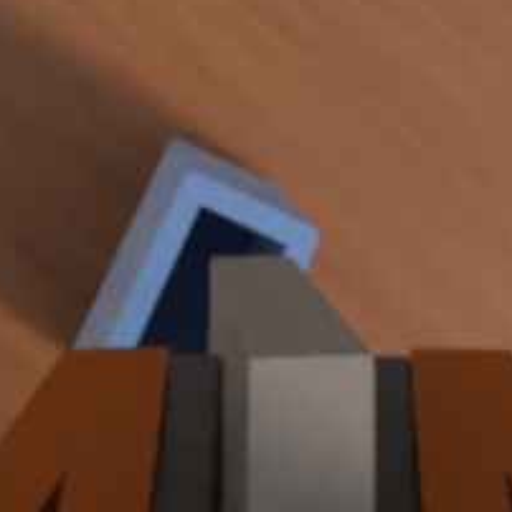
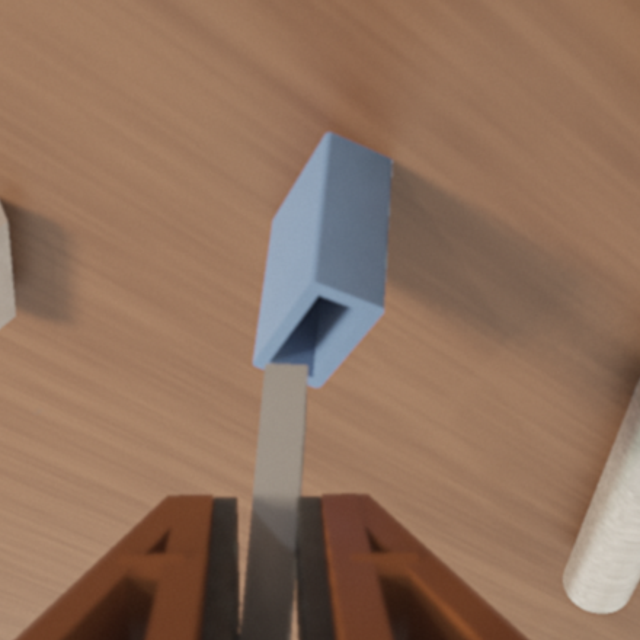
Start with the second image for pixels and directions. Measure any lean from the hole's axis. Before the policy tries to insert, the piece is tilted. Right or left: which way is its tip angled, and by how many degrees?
Left, 2 degrees

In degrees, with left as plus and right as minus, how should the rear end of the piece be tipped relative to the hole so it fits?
+2°

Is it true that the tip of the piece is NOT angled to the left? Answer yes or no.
no

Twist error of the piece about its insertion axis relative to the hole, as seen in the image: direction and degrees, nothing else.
counterclockwise 25°

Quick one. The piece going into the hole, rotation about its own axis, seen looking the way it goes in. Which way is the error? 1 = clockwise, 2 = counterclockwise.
2

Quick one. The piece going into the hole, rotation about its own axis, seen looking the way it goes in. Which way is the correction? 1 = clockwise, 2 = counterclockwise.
1

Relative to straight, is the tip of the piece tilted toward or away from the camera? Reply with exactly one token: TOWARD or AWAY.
TOWARD

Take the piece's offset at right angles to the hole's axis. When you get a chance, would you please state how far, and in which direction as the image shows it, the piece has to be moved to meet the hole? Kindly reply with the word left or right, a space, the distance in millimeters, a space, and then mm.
right 3 mm

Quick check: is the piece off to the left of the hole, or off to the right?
It's off to the left.
